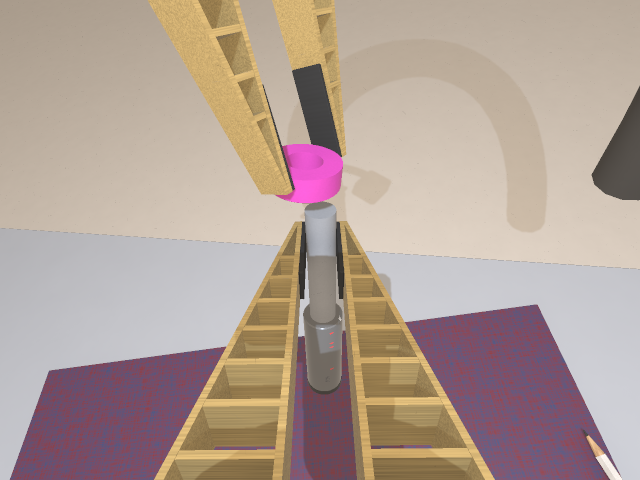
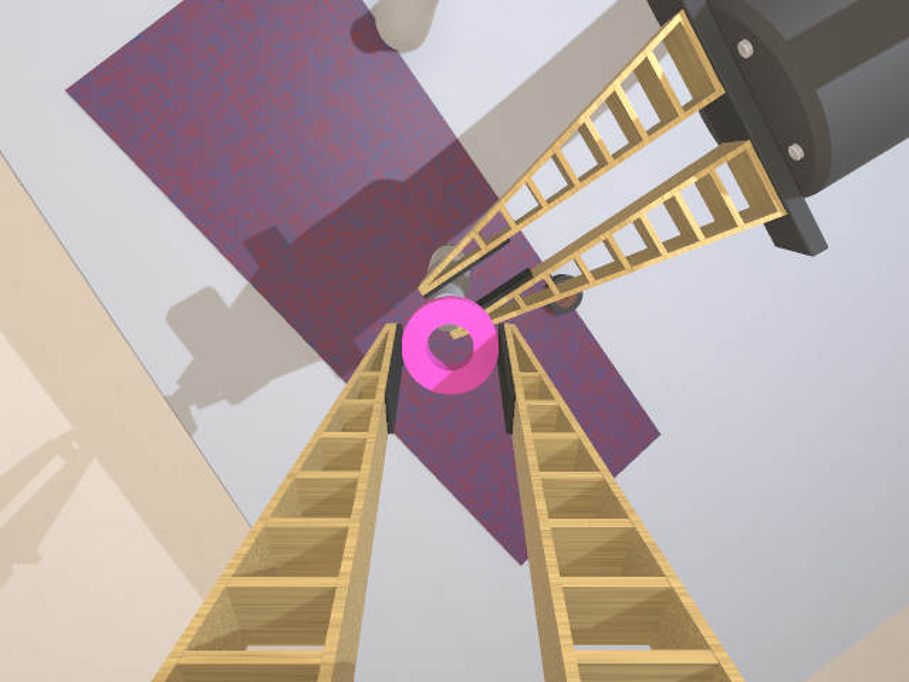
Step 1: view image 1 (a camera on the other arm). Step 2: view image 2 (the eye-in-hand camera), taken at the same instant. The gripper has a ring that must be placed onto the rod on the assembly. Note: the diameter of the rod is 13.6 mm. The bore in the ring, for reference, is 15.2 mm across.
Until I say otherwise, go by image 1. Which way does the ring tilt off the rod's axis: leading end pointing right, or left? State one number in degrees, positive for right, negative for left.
-4.7

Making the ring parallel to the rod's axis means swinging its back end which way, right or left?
Left

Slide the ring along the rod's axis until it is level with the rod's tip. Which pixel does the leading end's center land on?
(304, 206)

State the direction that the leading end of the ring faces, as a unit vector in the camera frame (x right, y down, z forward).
[-0.06, 0.77, 0.63]

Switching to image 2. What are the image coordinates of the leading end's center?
(450, 341)

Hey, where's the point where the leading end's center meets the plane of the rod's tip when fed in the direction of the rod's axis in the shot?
(450, 332)

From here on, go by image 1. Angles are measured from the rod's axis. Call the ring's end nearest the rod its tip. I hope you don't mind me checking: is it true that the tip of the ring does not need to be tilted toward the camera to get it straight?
No

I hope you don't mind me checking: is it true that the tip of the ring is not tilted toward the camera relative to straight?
Yes

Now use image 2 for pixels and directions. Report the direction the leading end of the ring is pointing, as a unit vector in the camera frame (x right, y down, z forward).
[0.02, -0.20, 0.98]

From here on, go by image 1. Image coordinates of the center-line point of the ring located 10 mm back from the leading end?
(304, 161)

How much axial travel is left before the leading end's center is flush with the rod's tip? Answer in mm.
11 mm

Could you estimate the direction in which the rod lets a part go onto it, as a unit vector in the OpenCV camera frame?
[0.02, 0.80, 0.61]

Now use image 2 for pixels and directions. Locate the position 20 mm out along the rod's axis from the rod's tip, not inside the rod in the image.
(446, 327)

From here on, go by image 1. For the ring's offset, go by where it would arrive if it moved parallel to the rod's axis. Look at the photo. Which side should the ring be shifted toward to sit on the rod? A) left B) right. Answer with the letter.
B

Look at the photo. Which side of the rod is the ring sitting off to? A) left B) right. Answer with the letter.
A

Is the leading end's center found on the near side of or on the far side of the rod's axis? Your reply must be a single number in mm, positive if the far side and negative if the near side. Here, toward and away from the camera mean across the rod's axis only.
+3

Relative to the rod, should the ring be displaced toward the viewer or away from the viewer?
Toward the viewer

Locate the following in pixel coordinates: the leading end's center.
(303, 183)

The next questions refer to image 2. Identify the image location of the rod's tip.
(447, 312)

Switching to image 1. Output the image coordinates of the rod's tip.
(320, 209)

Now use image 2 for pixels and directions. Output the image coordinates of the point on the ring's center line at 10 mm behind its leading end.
(450, 347)

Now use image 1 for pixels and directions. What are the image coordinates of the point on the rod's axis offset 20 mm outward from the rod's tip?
(319, 167)
